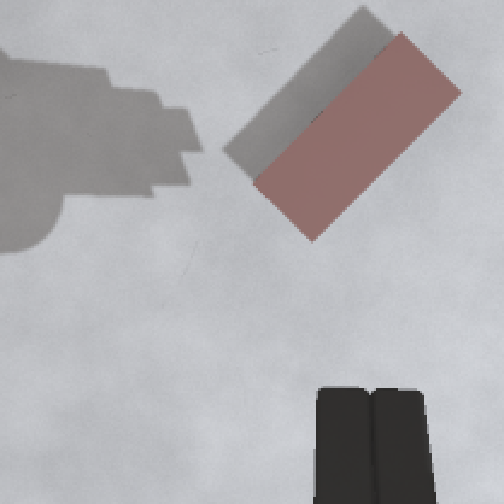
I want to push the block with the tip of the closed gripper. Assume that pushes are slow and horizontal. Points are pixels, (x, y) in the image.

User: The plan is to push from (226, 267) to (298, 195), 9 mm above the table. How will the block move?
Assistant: It slides along with almost no turn.
